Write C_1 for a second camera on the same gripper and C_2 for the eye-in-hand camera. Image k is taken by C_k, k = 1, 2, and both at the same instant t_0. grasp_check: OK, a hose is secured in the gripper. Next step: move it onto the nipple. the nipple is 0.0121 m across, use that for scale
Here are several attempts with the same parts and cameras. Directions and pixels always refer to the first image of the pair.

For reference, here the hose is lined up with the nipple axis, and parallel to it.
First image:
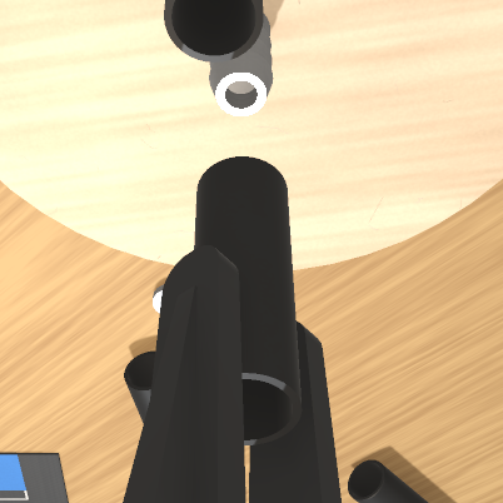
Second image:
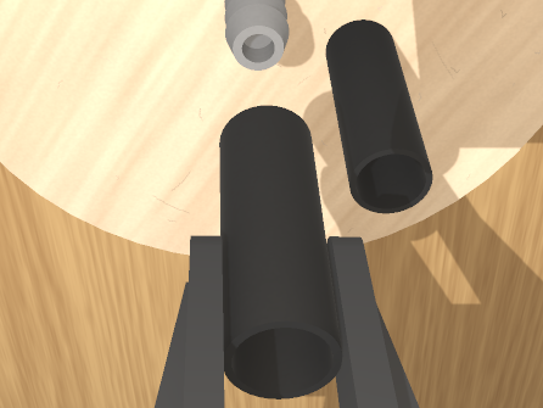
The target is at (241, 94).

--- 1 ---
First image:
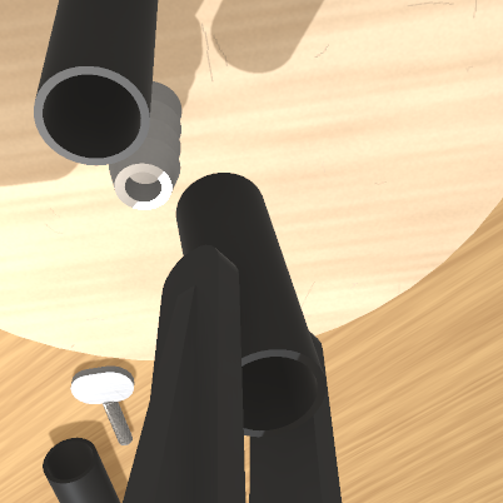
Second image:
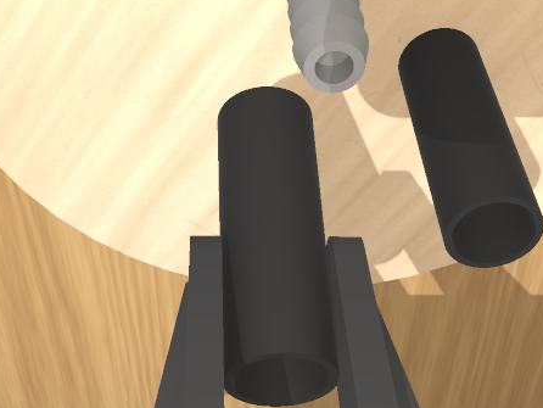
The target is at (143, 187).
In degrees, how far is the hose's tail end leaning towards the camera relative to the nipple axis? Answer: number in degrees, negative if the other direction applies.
6.9

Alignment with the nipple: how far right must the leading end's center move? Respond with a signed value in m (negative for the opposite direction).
-0.0127

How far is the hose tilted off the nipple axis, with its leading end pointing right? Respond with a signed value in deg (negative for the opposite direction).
-6.6

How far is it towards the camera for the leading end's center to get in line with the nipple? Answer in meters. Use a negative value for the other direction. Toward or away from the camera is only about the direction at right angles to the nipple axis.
0.0023

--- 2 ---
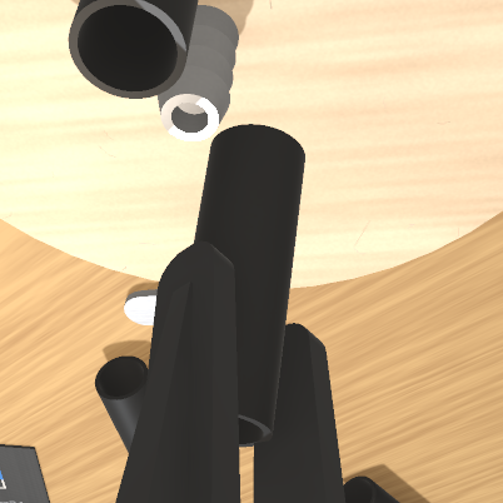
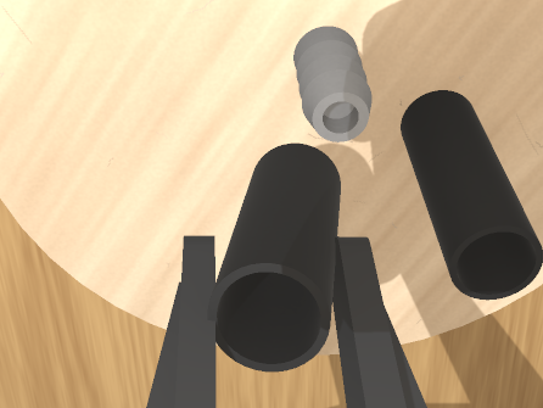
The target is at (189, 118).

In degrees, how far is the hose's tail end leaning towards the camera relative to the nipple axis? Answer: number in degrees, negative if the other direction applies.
-15.1

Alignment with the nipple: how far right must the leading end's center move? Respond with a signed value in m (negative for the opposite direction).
-0.0113

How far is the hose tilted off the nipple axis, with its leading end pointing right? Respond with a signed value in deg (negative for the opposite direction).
1.3

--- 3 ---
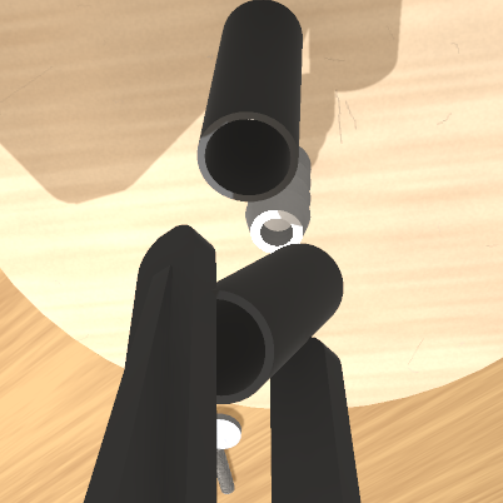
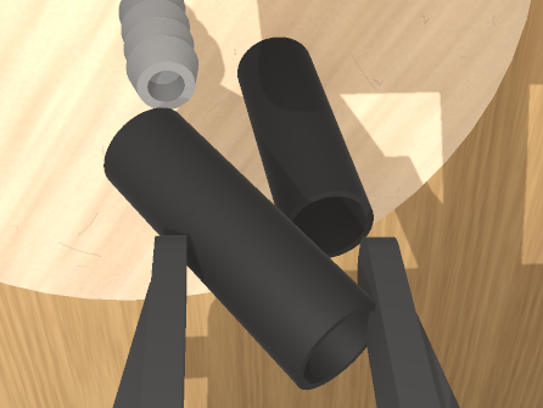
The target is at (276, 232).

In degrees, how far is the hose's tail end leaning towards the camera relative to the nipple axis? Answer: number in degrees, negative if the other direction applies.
25.7

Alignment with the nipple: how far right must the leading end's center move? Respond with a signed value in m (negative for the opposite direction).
-0.0047

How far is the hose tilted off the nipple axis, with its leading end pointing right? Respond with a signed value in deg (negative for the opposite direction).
13.8

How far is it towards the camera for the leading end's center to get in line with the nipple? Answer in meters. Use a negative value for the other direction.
0.0023

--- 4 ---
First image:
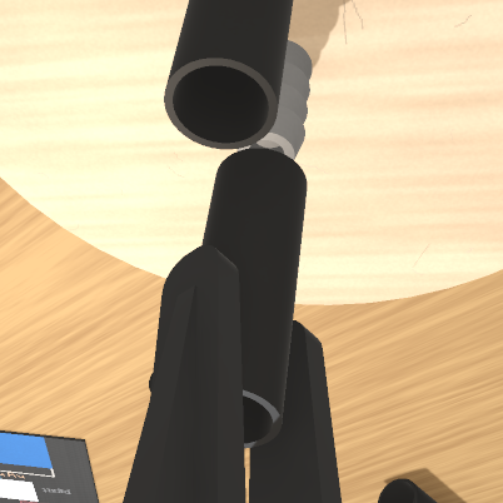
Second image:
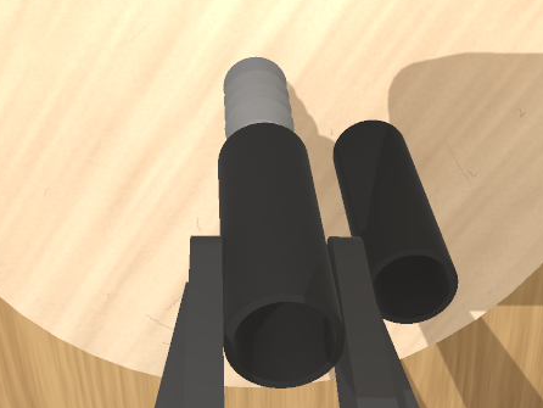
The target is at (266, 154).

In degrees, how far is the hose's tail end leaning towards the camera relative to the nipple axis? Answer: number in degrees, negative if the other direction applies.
0.2

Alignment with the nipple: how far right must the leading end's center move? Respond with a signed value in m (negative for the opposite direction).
0.0001

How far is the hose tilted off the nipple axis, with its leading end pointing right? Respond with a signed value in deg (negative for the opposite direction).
0.3

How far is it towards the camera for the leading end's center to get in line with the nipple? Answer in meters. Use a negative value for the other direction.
0.0001
